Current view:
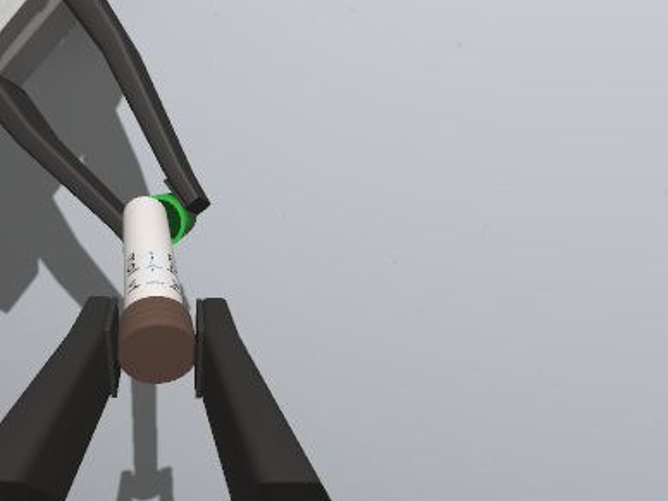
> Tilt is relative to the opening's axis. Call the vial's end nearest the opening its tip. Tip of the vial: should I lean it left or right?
Right.

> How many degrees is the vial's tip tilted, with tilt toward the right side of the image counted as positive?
-14°

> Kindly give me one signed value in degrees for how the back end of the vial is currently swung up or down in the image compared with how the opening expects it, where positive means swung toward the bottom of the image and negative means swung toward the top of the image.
+21°

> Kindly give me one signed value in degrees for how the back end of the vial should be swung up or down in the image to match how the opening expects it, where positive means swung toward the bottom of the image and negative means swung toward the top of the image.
-21°

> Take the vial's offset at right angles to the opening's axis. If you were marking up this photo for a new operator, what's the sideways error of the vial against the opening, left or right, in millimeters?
Left, 4 mm

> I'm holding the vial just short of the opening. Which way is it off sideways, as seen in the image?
Left.

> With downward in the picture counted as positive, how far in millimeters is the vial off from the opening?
-3 mm

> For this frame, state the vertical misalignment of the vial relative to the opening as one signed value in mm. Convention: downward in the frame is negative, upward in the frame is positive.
+3 mm

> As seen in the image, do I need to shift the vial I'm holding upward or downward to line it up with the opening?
downward
